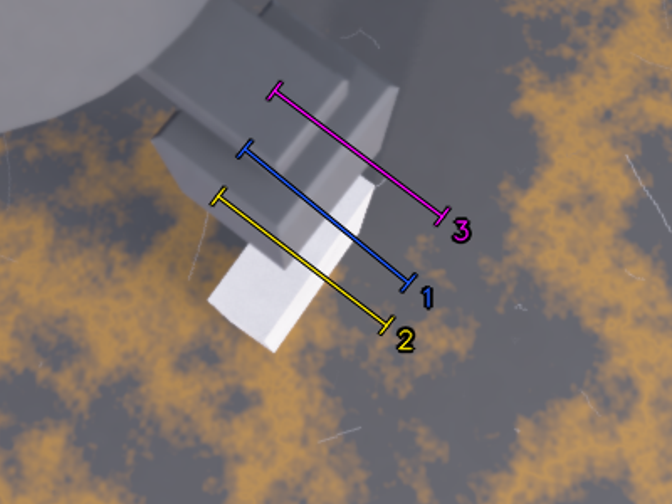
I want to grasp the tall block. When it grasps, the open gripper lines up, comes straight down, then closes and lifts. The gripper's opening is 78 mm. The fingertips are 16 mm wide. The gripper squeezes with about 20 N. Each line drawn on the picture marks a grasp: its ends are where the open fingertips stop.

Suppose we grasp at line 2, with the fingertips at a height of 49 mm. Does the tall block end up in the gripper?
Yes
